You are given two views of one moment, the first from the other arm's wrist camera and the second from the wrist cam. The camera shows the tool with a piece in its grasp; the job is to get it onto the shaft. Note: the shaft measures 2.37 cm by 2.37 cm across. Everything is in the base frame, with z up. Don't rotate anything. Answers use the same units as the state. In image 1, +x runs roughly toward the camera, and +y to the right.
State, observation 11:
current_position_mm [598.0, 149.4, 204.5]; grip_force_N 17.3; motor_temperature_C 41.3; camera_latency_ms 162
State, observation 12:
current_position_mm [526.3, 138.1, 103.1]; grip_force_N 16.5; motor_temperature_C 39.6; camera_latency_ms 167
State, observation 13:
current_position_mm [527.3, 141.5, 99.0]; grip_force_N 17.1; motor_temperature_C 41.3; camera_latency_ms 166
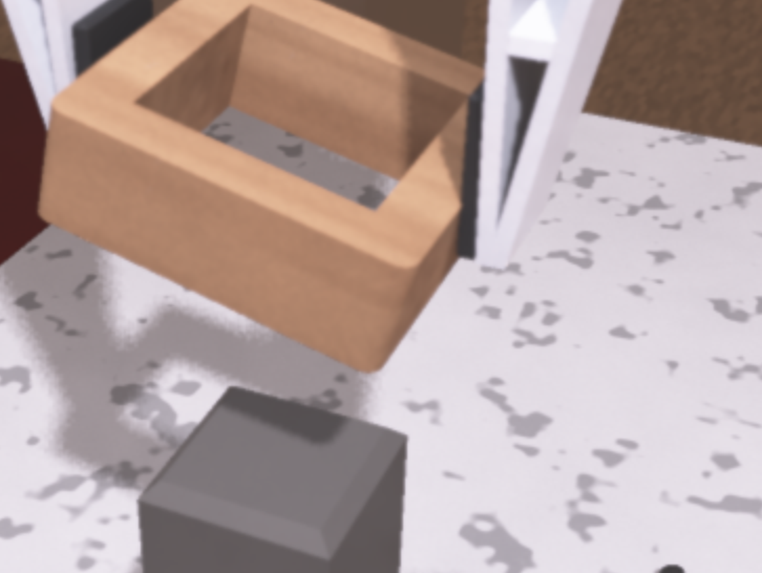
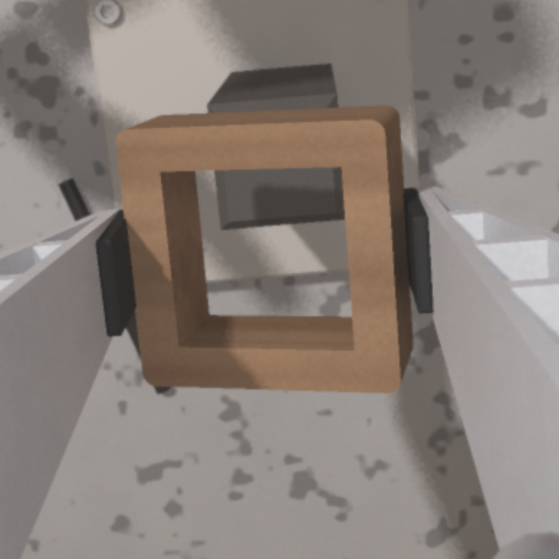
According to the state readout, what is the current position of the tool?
[527.3, 141.5, 99.0]
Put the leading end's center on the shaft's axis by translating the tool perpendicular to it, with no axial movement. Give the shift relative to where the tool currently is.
[4.8, -0.7, 0.0]
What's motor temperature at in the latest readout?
41.3 C
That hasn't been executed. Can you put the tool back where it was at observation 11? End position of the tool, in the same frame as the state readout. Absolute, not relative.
[598.0, 149.4, 204.5]
